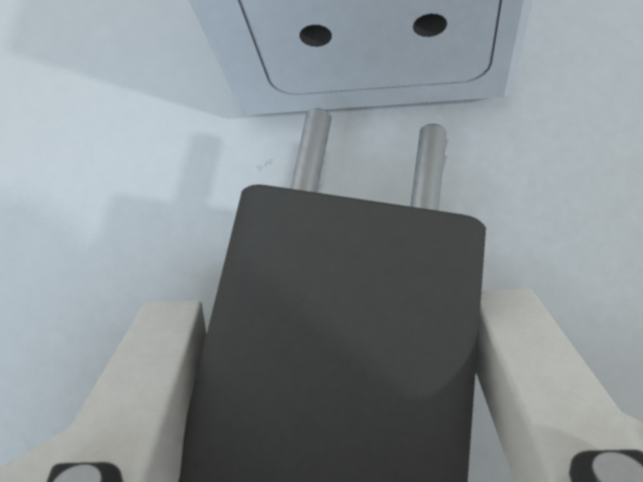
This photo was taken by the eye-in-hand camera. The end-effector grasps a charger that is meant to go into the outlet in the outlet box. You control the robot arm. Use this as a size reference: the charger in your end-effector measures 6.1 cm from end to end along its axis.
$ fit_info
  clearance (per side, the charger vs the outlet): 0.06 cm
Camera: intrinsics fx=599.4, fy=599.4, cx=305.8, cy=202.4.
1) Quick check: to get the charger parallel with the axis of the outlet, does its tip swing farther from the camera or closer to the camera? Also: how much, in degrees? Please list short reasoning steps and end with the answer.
If it were straight, the charger would be seen about 57° from end-on
It's seen about 59° from end-on
Its tail end leans 59 - 57 = 2° farther from the camera, so its tip points closer to the camera
So: Farther, 2 degrees
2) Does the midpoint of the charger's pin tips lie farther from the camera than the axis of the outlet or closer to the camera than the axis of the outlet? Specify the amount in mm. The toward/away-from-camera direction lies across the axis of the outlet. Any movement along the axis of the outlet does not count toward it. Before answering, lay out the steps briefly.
Tip at [375, 121], outlet at [371, 30]
Gap along the axis ≈ 14.0 mm
Pushed straight in, it lands at [374, 54]
Its miss has a component of 23.4 px farther from the camera
Scale that way ≈ 3.92 px/mm
Offset = 23.4 / 3.92 = 6.0 mm
So: Farther, 6.0 mm
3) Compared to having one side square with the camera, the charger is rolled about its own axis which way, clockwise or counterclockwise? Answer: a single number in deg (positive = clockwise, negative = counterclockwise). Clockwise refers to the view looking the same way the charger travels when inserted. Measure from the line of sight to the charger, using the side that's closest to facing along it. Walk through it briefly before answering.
Across its tip, its midline runs from [307, 111] to [446, 130]
Square to the camera, that would run from [307, 111] to [446, 131]
So it's rolled about 1° counterclockwise
So: -1
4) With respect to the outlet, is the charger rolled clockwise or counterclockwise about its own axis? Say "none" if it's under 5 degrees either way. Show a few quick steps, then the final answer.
Across its tip, its midline runs from [307, 111] to [446, 130]
Matched to the outlet, that would run from [308, 116] to [447, 125]
So it's rolled about 8° clockwise
So: Clockwise
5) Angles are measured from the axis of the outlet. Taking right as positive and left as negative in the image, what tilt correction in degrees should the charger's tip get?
-9°
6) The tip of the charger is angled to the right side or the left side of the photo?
It is angled to the right side.
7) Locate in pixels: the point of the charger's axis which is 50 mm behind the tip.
[325, 440]
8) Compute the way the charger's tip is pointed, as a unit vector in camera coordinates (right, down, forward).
[0.18, -0.91, 0.38]
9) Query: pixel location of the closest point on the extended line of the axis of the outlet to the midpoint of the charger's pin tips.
[372, 100]
